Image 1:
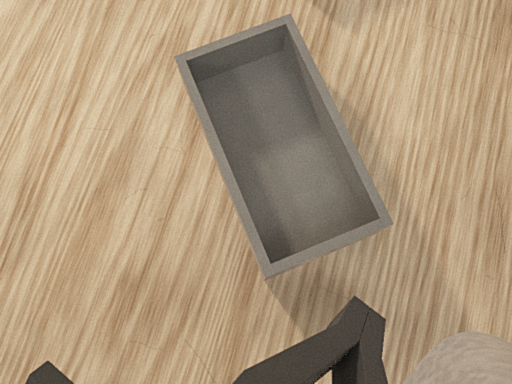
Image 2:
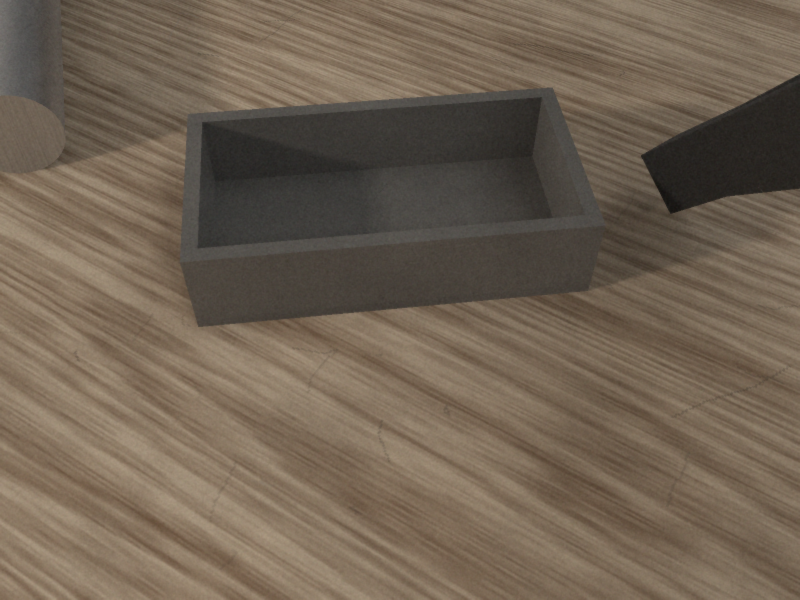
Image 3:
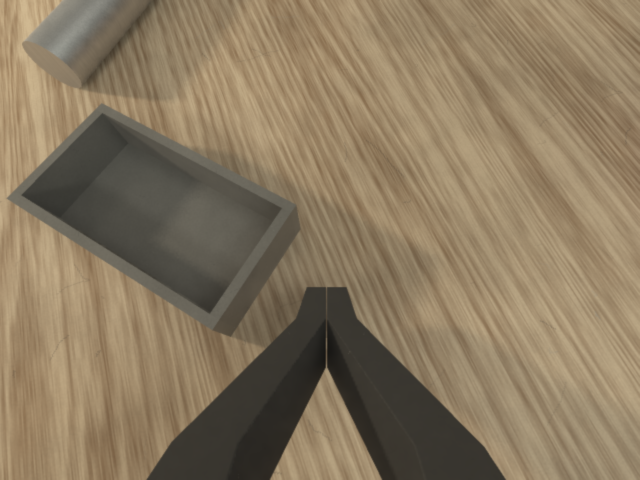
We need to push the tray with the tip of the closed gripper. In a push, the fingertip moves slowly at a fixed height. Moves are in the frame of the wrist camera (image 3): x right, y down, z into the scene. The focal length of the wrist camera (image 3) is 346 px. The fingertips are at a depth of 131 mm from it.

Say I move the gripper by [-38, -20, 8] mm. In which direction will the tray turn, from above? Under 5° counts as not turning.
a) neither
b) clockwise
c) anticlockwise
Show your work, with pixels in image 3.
The push goes from [326, 308] to [230, 254].
In image 3, it goes mostly left.
The center of mass is at [166, 218]. Projected to the push's height, it's at [162, 213].
The push's line passes through the center of mass.
Pushing left, through the center of mass, slides it with almost no turn.
Answer: a
